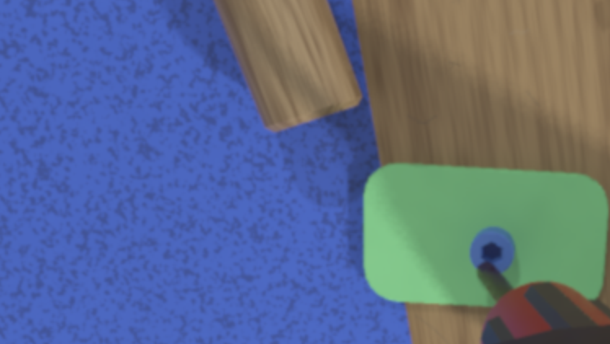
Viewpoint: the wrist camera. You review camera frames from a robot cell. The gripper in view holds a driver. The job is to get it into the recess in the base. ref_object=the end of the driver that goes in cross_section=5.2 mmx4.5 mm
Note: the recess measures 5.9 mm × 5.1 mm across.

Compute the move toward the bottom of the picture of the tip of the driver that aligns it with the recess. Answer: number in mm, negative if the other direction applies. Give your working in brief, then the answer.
Tip at (485, 270), recess at (491, 253)
Gap along the axis ≈ 0.8 mm
Pushed straight in, it lands at (486, 269)
Its miss has a component of 15.9 px toward the bottom of the picture
Scale that way ≈ 3.79 px/mm
Offset = 15.9 / 3.79 = 4.2 mm
So: -4.2

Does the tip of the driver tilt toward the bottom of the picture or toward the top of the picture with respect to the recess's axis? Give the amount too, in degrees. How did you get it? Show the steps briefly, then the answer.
Tip at (485, 270)
50 mm back along its center line: (519, 313)
If it were straight, that would be at (465, 329)
The difference has a component of 13.5 px toward the top of the picture
At about 4.64 px/mm, that's 13.5 / 4.64 = 2.9 mm
Its tail end leans asin(2.9 / 50) = 3° that way, so its tip points toward the bottom of the picture
So: down, 3°

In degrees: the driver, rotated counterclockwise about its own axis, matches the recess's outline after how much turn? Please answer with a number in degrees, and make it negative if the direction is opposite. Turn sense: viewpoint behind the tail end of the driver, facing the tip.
-3

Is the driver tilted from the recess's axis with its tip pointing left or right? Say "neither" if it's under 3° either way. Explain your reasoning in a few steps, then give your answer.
Tip at (485, 270)
50 mm back along its center line: (519, 313)
If it were straight, that would be at (465, 329)
The difference has a component of 54.4 px right
At about 4.86 px/mm, that's 54.4 / 4.86 = 11.2 mm
Its tail end leans asin(11.2 / 50) = 13° that way, so its tip points left
So: left
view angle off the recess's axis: 14°
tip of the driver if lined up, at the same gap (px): (491, 254)
